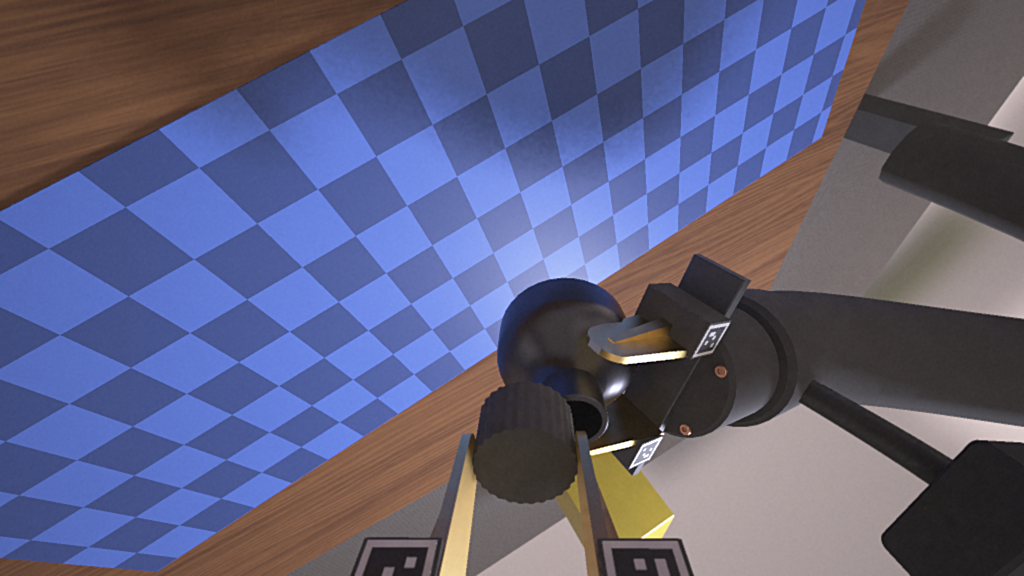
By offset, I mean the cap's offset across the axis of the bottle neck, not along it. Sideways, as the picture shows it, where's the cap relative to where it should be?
Too far left

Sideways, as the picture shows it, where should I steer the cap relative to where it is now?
Further right

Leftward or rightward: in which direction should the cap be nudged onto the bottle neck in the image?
Rightward

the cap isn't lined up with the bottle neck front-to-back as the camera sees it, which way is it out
forward, toward the camera

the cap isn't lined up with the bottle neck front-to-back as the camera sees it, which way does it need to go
back, away from the camera

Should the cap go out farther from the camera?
Yes
